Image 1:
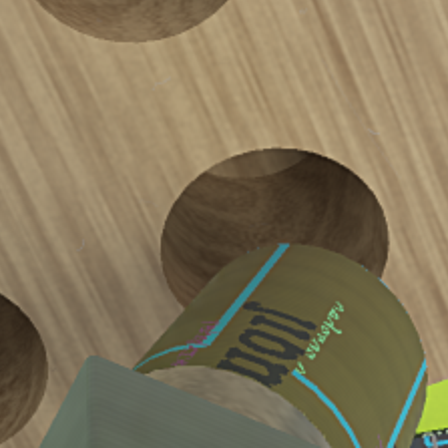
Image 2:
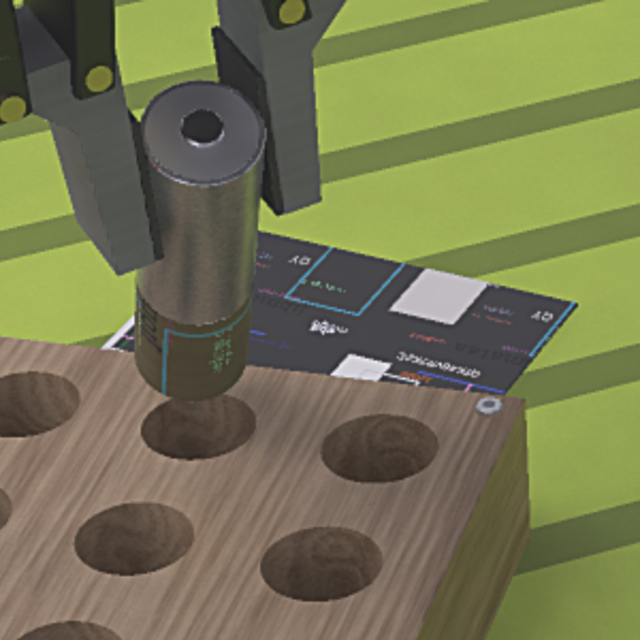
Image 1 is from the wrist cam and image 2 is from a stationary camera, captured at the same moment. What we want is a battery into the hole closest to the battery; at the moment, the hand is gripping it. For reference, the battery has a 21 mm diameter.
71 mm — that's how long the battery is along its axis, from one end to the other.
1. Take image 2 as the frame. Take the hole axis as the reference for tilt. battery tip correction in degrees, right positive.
5

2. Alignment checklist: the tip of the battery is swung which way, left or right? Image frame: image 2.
left

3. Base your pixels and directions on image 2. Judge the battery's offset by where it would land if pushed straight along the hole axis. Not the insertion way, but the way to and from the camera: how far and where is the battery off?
2 mm too far from the camera

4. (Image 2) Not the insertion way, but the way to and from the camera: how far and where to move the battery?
2 mm closer to the camera

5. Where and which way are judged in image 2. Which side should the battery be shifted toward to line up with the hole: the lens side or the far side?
the lens side

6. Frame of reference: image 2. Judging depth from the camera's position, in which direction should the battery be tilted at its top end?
Away from the camera's position
